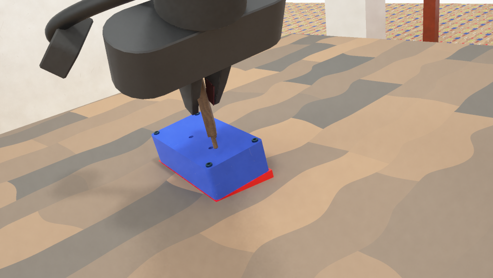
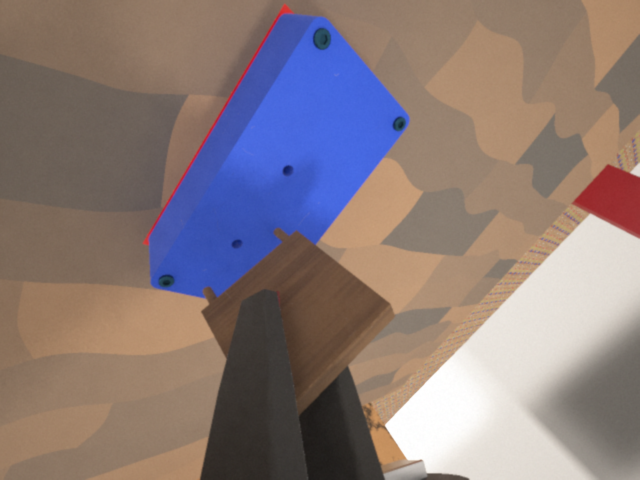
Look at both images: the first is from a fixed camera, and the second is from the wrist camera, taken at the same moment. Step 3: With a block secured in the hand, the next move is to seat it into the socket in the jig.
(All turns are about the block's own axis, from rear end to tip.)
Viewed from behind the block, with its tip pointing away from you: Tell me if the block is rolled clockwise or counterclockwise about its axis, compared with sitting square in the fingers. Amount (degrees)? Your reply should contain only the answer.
clockwise, 26°
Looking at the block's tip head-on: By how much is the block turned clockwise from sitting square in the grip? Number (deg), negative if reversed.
-26
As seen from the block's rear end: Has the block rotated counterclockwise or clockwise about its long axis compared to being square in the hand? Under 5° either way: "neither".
clockwise
